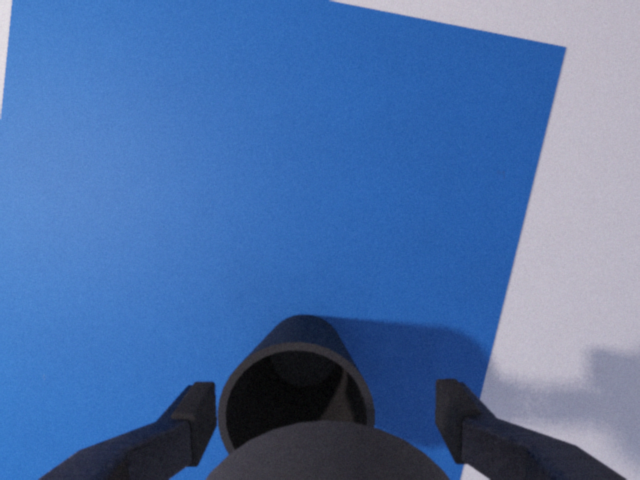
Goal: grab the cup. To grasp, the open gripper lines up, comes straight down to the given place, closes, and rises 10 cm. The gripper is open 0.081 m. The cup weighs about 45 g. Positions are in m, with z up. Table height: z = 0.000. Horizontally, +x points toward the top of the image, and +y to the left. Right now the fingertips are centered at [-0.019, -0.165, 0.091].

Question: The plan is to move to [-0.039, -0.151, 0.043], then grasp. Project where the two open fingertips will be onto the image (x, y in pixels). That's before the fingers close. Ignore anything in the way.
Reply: [215, 391] and [376, 389]

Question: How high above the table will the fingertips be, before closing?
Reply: 0.043 m

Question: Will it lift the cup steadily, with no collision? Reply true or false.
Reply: true
